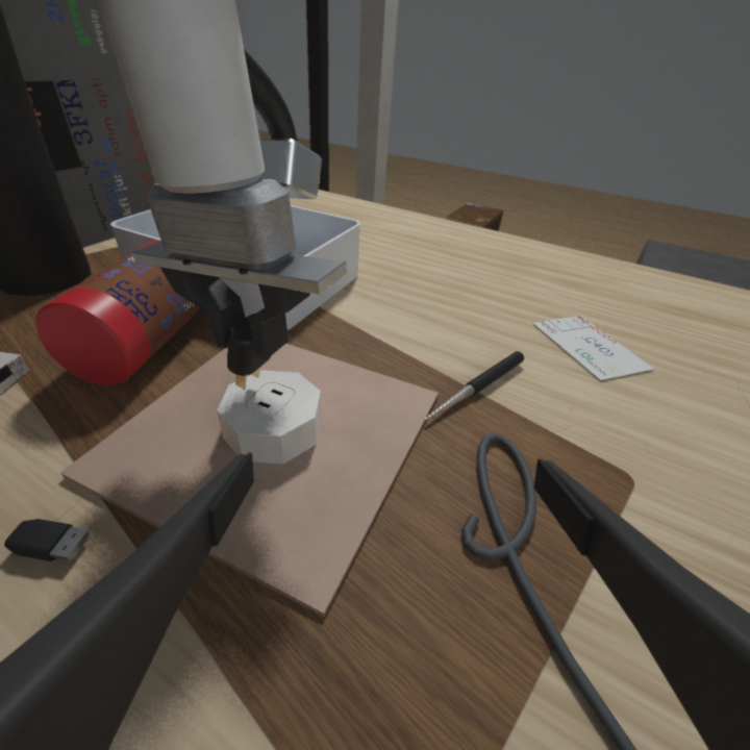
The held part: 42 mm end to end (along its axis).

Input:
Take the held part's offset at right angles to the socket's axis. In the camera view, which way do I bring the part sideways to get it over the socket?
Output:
To the right
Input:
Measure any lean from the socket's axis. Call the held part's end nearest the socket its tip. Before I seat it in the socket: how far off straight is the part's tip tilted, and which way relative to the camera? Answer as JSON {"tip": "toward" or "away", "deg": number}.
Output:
{"tip": "away", "deg": 9}
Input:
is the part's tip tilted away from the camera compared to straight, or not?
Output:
yes
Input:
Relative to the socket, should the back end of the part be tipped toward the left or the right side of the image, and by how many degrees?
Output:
Toward the left side, 10 degrees
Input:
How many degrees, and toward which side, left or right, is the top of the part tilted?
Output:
10 degrees, right
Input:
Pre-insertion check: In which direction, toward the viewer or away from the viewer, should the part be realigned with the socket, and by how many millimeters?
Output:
Toward the viewer, 10.3 mm
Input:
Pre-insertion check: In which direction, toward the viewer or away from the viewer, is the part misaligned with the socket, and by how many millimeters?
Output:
Away from the viewer, 10.3 mm
